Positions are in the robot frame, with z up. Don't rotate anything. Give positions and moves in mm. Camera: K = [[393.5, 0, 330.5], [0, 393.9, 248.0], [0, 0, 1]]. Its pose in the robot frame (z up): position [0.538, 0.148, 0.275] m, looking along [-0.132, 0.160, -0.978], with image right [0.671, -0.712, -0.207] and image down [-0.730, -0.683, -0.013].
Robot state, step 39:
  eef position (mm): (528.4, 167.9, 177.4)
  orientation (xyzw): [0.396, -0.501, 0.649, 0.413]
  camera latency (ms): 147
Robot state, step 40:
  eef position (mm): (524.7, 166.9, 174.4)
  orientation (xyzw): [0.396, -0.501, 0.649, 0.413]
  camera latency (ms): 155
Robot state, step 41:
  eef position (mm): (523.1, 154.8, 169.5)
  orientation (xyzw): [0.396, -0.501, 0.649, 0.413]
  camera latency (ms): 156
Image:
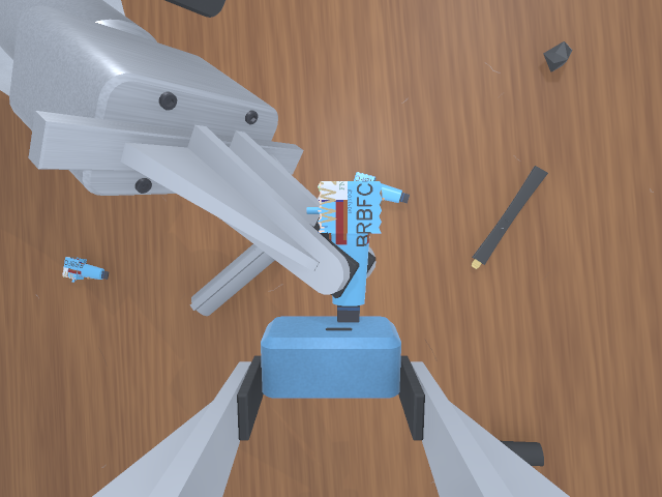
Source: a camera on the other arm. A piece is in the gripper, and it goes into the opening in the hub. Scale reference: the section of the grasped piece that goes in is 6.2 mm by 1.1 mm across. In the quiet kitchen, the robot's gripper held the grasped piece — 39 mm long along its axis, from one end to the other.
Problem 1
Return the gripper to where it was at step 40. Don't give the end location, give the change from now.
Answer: (1.6, 12.1, 4.9)
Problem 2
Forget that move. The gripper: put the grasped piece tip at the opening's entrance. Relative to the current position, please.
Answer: (-2.6, 0.5, 2.8)
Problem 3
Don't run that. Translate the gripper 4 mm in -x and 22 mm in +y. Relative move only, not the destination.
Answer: (-4.0, 22.0, 0.0)
